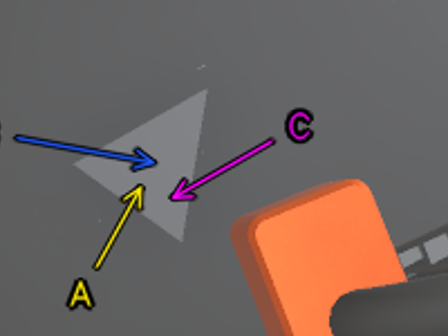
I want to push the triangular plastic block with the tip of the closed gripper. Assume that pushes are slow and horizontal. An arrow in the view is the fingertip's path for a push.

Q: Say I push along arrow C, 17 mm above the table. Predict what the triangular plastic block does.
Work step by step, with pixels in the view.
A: The push goes from (271, 141) to (173, 197).
In the view, it goes mostly left.
The center of mass is at (153, 163).
The push's line passes below the center of mass.
Pushing left, below the center of mass, turns it clockwise.
Answer: It slides, and turns clockwise by about 20° (seen from above).
